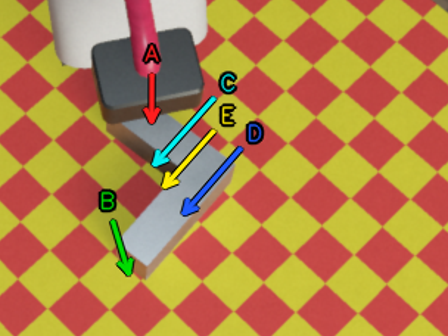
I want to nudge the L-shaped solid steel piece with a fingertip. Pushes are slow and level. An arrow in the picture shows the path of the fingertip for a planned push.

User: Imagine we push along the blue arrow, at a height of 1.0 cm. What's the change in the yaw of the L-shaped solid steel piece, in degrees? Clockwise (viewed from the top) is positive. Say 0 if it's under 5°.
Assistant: 34
